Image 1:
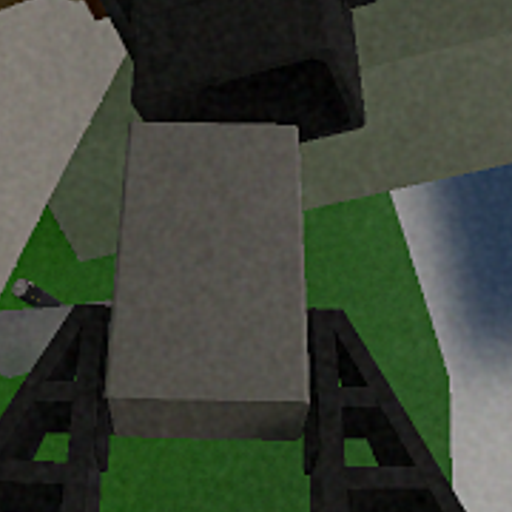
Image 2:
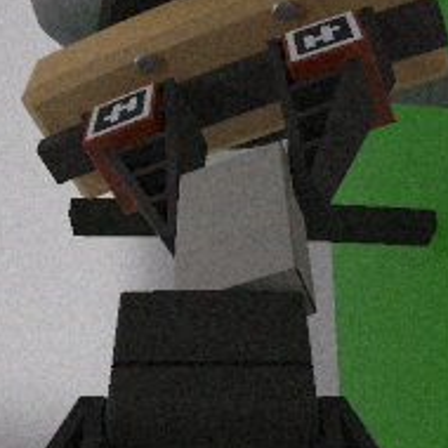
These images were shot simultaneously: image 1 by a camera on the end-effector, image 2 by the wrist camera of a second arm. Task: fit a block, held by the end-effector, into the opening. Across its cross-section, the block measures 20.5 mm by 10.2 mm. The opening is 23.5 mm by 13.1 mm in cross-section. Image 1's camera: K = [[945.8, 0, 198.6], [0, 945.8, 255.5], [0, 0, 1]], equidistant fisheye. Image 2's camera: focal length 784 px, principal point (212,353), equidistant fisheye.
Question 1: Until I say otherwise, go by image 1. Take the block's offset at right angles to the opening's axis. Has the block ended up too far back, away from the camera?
Yes
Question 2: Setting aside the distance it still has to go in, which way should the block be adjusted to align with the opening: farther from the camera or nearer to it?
Nearer
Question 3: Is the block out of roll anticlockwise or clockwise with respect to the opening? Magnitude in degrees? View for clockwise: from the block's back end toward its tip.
Clockwise, 23.2°
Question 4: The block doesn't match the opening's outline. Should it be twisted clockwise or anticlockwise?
anticlockwise
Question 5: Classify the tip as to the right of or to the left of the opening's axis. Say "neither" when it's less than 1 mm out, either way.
Left
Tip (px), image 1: (212,149)
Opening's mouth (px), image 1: (249,113)
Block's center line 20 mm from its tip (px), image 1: (209,287)
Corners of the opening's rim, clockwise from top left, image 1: (142,104), (323,54), (354,124), (185,166)
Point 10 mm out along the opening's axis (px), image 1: (250,176)
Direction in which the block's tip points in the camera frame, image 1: [0.03, -0.83, 0.55]
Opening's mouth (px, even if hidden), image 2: (212,329)
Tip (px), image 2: (244,309)
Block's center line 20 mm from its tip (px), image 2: (241,230)
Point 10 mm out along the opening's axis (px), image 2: (212,285)
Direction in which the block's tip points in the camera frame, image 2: [0.00, 0.72, -0.69]
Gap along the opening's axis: 4.4 mm
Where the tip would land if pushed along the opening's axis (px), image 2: (245,329)
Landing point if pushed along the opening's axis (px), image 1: (213,123)
